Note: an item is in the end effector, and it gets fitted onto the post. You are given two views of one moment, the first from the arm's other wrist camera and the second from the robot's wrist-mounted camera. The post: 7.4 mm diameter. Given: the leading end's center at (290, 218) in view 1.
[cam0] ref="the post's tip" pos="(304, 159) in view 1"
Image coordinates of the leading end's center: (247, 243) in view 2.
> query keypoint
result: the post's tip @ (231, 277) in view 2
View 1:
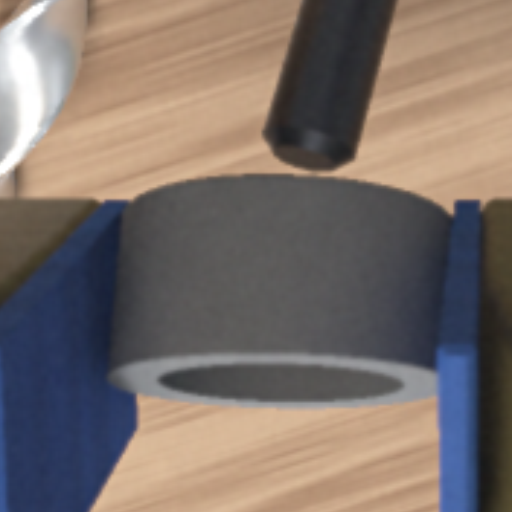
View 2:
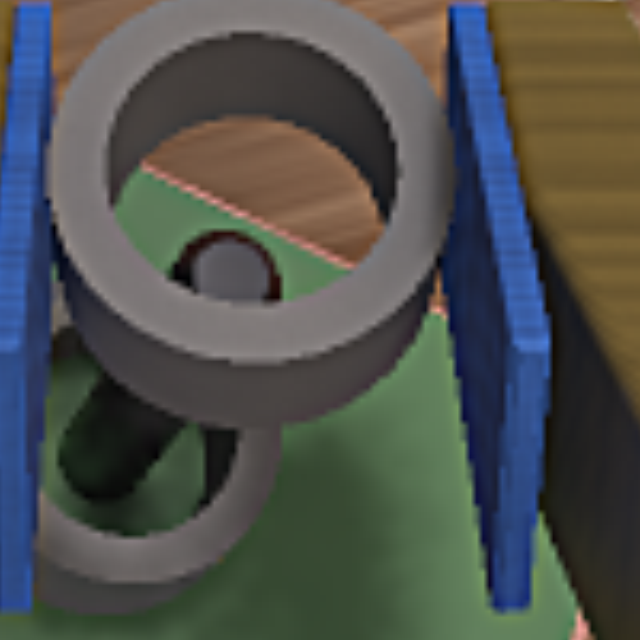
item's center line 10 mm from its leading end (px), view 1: (283, 351)
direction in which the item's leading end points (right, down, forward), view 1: [0.00, -0.92, 0.39]
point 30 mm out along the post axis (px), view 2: (352, 109)
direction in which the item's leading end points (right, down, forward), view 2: [0.00, 0.55, 0.84]
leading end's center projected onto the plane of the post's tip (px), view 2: (231, 265)
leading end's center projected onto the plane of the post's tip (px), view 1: (306, 163)
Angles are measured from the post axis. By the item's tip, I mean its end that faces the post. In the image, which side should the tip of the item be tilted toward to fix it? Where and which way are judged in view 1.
Right
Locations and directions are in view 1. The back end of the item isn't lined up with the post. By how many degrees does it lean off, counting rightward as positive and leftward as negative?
+12°
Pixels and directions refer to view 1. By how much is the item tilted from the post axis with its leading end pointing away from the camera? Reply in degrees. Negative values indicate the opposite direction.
-1
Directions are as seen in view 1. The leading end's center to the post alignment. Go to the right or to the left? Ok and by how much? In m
0.000 m
